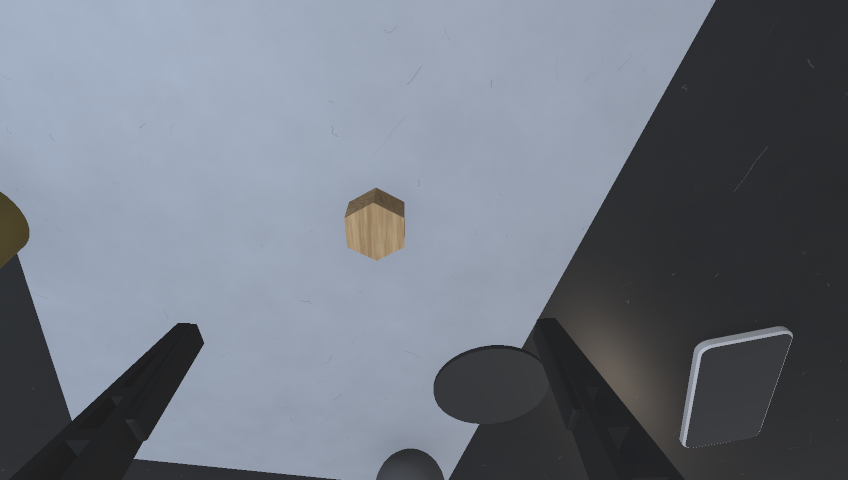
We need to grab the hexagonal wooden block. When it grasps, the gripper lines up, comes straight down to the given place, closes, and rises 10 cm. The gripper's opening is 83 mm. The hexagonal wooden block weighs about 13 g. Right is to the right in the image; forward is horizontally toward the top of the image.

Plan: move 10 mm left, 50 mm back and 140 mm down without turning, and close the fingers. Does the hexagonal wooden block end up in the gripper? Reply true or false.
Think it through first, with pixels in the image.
Open fingertips: (311, 227) and (445, 226)
Their height above the table: 11 mm
Way in: clear.
The fingers overlap it by 10 mm from their tips.
Width at the pads: 34 mm
Once gripped, the pads press on it head-on.
Weight: about 13 g
Center of mass: (376, 224), 1 mm horizontally from the middle of where it's gripped
The pads can hold that.
Answer: true
